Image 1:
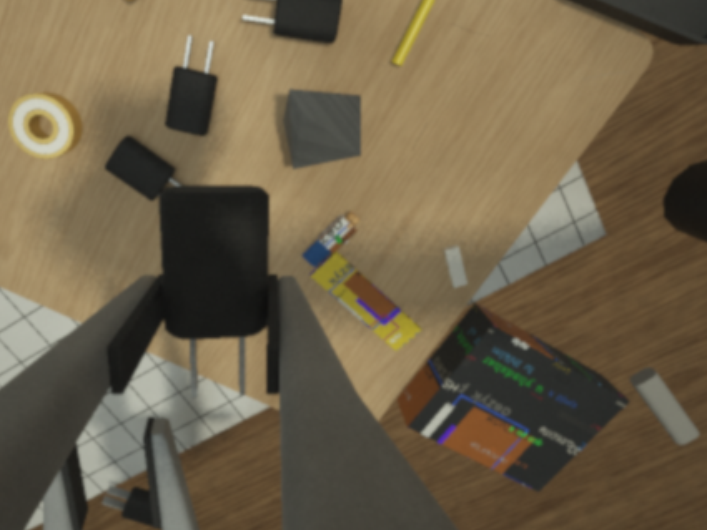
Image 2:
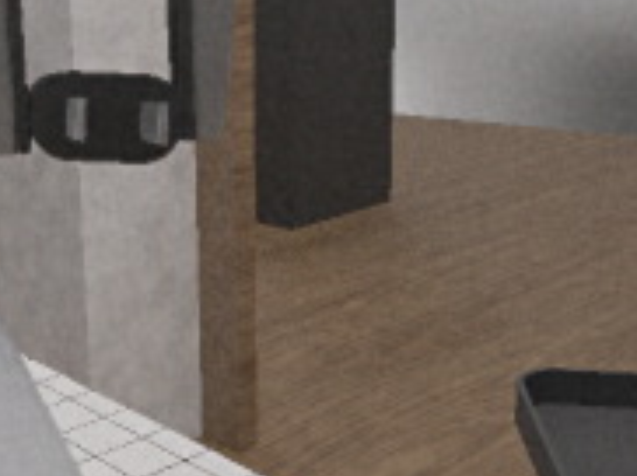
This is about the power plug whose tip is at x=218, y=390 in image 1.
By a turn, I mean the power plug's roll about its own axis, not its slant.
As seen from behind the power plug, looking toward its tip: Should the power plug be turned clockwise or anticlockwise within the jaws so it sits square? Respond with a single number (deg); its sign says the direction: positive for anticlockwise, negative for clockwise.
-6.8
